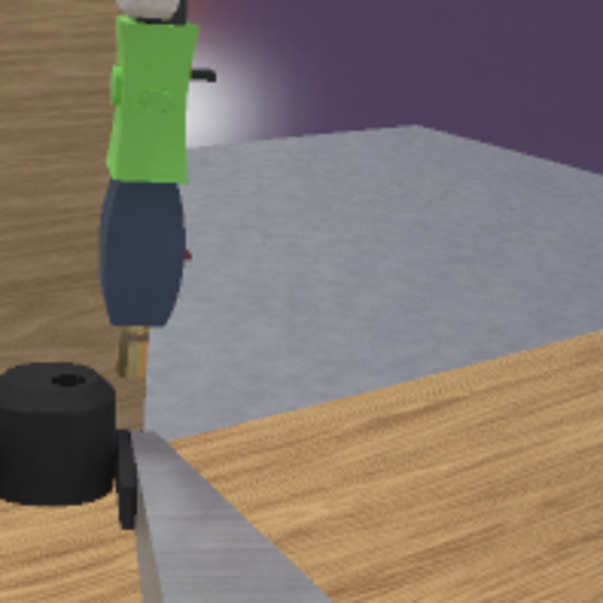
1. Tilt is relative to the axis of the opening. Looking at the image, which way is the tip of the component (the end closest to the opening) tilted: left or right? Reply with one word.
left
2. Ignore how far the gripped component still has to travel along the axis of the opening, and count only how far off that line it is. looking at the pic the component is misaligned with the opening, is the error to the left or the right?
to the right
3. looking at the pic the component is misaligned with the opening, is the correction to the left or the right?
to the left
